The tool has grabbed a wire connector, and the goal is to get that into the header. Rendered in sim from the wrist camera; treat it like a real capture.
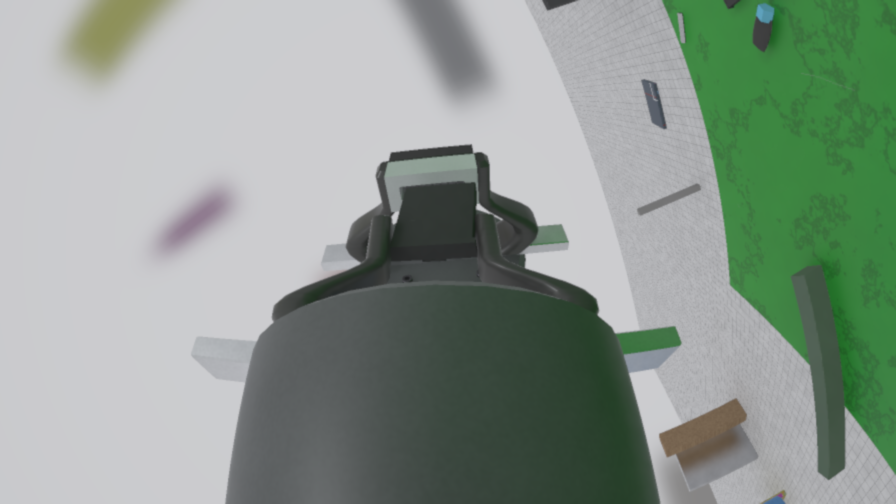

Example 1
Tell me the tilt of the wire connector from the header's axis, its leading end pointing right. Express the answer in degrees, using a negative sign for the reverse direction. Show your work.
Leading end at x=441, y=190
20 mm back along its center line: x=434, y=231
If it were straight, that would be at x=442, y=224
The difference has a component of 7.3 px left
At about 3.37 px/mm, that's 7.3 / 3.37 = 2.2 mm
Its tail end leans asin(2.2 / 20) = 6° that way, so its leading end points right
Answer: 6
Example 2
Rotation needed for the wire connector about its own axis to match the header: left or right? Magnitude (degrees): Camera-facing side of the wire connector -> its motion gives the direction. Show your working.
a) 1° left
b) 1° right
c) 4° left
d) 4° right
Across its leading end, its midline runs from x=407, y=193 to x=476, y=188
Matched to the header, that would run from x=406, y=191 to x=476, y=190
So it's rolled about 4° left
Answer: d
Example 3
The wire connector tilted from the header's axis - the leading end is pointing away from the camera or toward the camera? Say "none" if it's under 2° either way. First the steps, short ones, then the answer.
If it were straight, the wire connector would be seen about 30° from end-on
It's seen about 38° from end-on
Its tail end leans 38 - 30 = 8° away from the camera, so its leading end points toward the camera
Answer: Toward
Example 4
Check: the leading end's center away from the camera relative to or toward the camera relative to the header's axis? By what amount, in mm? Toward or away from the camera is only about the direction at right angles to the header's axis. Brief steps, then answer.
Leading end at x=441, y=190, header at x=432, y=190
Gap along the axis ≈ 11.3 mm
Pushed straight in, it lands at x=440, y=175
Its miss has a component of 15.4 px toward the camera
Scale that way ≈ 2.36 px/mm
Offset = 15.4 / 2.36 = 6.5 mm
Answer: Toward, 6.5 mm
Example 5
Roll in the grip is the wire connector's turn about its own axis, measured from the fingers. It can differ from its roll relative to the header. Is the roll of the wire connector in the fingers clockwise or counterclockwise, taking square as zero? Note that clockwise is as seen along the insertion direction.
Counterclockwise
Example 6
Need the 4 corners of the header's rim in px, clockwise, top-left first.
x=398, y=187, x=464, y=180, x=465, y=194, x=401, y=200
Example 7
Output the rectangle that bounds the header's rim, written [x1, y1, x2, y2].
[398, 180, 465, 200]
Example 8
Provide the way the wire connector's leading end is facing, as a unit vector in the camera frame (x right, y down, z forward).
[0.07, -0.72, 0.69]
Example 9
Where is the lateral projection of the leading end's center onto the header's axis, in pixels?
x=432, y=207
